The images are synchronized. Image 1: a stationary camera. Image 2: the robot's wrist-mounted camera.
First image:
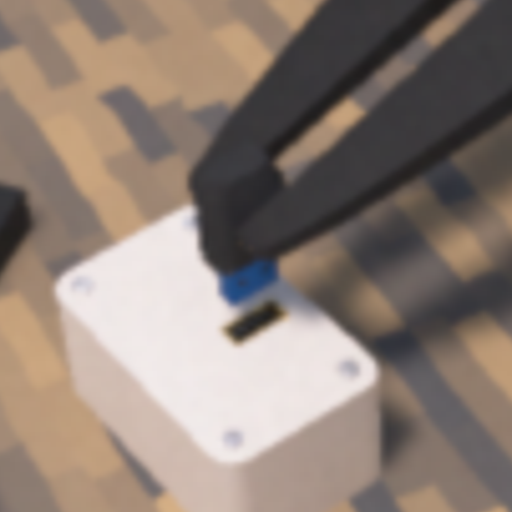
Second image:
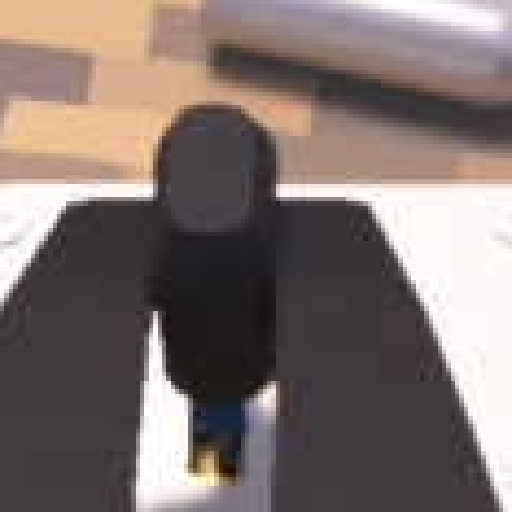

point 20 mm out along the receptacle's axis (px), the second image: (204, 313)

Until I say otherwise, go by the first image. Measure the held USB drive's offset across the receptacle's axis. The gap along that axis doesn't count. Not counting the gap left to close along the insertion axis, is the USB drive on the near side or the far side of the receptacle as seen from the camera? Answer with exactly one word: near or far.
far
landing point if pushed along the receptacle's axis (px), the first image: (251, 317)
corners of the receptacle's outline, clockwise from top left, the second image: (188, 359), (241, 359), (239, 476), (184, 476)

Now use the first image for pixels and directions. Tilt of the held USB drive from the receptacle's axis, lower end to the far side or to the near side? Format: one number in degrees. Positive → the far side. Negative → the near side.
0.0
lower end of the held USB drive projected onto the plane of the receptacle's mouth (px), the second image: (229, 421)
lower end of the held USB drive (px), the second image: (226, 379)
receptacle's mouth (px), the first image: (254, 322)
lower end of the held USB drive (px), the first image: (248, 288)
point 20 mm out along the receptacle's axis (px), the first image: (248, 254)
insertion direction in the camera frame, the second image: [0.00, 0.56, 0.83]
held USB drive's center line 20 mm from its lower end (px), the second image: (218, 266)
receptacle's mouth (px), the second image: (213, 417)

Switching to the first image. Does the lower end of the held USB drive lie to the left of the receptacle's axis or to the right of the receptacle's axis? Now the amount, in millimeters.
0.5 mm left
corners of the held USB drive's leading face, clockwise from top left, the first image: (217, 296), (266, 268), (279, 281), (231, 309)
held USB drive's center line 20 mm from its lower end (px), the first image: (242, 219)
